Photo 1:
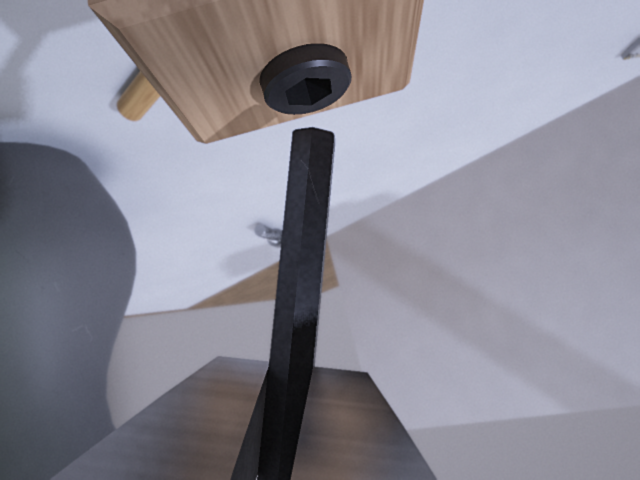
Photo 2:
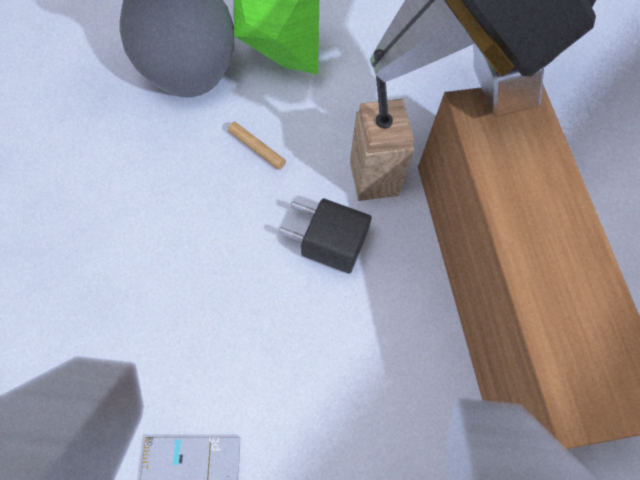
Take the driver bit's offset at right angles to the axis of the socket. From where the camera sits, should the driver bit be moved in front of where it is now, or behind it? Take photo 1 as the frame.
in front
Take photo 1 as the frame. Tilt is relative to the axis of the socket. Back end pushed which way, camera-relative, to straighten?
Toward the camera.
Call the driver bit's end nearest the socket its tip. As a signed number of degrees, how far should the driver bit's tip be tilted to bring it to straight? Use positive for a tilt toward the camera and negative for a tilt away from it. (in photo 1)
-7°
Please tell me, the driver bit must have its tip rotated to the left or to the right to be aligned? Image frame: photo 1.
To the left.
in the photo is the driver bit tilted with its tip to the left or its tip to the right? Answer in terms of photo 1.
right
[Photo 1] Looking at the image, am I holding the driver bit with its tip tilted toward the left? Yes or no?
No
